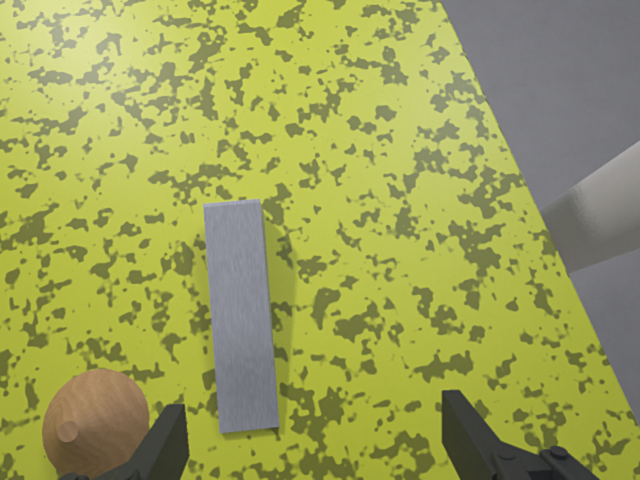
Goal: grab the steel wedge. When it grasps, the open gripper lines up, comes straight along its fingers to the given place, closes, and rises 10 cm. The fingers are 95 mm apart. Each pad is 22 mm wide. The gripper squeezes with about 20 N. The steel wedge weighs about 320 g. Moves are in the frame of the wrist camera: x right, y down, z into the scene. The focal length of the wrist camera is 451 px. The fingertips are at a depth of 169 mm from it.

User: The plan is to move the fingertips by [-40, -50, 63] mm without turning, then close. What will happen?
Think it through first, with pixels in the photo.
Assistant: Open fingertips: [144, 280] and [330, 272]
Their height above the table: 13 mm
Way in: clear.
The fingers overlap it by 5 mm from their tips.
Width at the pads: 29 mm
Once gripped, the pads press on it about 5° from head-on.
Weight: about 320 g
Center of mass: [240, 286]
The pads can hold that.
Answer: It's held firmly, and lifts cleanly.
